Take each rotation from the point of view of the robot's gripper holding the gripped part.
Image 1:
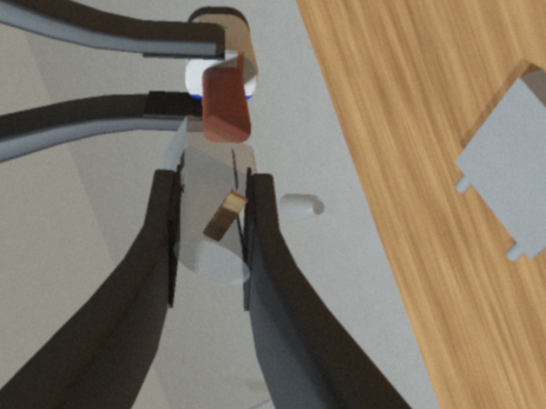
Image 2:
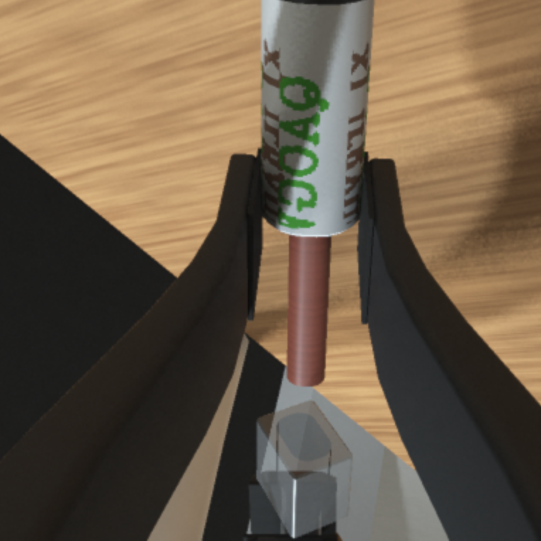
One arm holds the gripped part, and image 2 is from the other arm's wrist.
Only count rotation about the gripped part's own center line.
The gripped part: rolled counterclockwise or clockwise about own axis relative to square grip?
Clockwise

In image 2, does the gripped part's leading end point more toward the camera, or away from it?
Toward
